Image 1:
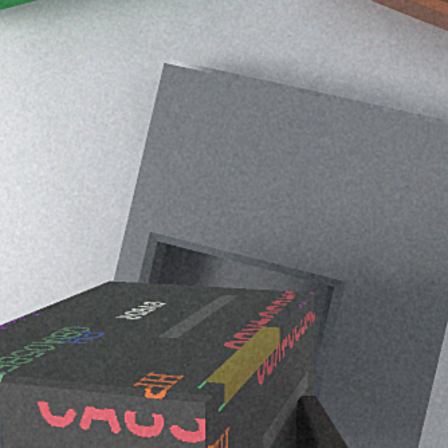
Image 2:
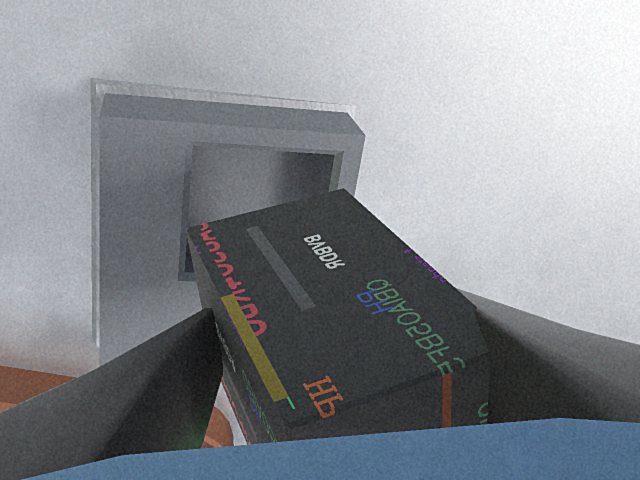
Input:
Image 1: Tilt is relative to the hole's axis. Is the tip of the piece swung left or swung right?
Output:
It's swung right.
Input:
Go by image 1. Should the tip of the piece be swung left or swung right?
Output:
It should be swung left.
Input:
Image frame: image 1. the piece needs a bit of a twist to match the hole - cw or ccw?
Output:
cw
